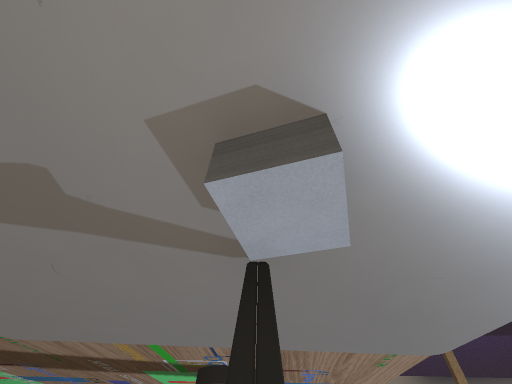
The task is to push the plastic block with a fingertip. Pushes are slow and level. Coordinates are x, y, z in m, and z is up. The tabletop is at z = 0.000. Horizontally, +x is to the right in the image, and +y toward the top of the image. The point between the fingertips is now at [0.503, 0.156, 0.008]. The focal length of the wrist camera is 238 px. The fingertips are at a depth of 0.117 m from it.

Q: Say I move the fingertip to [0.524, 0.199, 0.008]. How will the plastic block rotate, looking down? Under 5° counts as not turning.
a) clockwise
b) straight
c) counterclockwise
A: c
